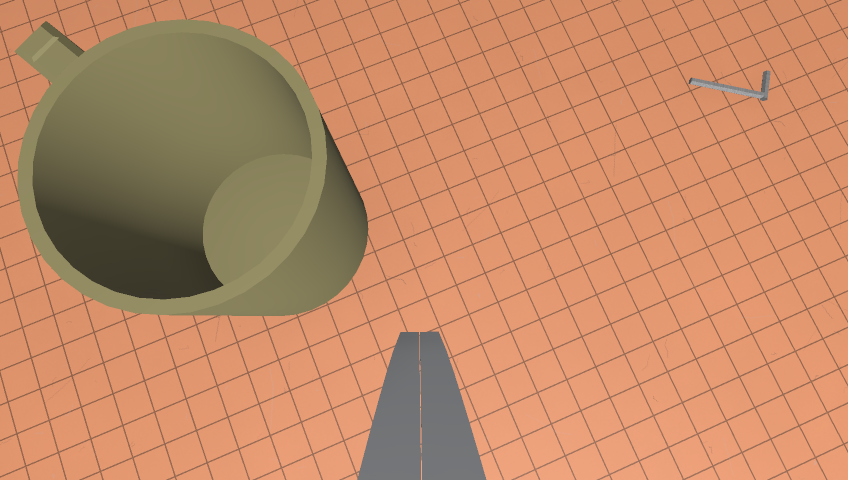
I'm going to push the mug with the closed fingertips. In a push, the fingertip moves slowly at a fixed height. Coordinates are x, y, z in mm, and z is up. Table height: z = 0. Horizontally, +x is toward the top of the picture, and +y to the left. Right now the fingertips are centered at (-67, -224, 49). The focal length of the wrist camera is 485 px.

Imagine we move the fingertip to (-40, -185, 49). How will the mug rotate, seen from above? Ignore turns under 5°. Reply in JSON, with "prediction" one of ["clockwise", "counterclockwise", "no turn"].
{"prediction": "no turn"}

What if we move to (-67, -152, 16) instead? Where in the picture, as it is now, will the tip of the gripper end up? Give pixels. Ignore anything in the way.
(231, 335)

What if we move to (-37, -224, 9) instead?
(419, 261)
